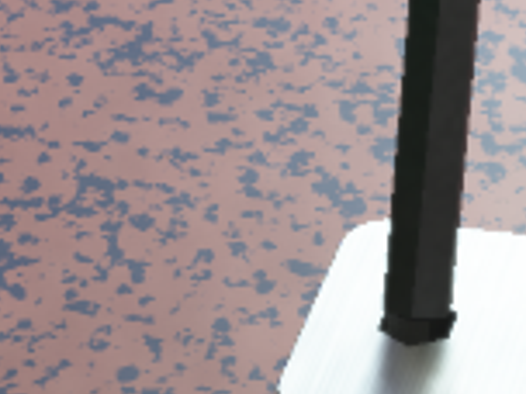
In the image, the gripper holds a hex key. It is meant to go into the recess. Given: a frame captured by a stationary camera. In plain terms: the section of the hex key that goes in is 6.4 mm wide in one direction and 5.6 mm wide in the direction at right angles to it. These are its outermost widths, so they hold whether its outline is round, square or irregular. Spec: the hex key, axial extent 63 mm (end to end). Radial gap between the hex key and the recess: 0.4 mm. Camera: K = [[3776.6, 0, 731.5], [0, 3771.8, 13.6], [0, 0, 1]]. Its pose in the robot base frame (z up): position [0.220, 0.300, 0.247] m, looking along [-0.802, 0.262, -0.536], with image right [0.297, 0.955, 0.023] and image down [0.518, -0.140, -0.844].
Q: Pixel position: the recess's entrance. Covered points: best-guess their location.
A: (418, 321)
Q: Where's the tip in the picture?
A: (416, 311)
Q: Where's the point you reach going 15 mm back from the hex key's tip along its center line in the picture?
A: (432, 141)
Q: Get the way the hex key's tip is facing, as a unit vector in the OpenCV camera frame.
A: [-0.10, 0.97, 0.22]
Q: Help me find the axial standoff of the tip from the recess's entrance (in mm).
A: 1.1 mm
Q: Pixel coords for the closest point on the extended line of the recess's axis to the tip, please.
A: (417, 311)
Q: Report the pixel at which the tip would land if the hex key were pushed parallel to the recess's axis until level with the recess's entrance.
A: (417, 322)
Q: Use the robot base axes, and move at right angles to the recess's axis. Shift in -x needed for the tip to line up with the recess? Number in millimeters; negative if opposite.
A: 0.1
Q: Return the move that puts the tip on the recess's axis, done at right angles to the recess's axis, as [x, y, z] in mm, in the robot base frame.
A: [-0.1, 0.1, 0.0]
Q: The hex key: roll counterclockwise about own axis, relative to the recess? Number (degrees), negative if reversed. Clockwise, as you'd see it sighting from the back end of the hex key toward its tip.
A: 4.7
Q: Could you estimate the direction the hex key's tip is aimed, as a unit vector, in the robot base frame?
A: [0.30, -0.18, -0.94]
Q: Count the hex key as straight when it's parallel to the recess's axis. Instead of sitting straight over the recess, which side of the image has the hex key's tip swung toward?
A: Left
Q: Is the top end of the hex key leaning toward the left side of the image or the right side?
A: Right side
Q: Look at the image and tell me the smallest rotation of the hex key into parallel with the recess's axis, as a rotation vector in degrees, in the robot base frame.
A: [10, 17, 0]
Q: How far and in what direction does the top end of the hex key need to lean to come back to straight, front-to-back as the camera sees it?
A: 19.2° toward the camera
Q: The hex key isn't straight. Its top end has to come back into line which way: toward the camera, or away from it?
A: toward
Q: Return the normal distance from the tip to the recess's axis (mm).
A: 0.1 mm
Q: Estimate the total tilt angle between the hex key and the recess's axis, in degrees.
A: 20.1°
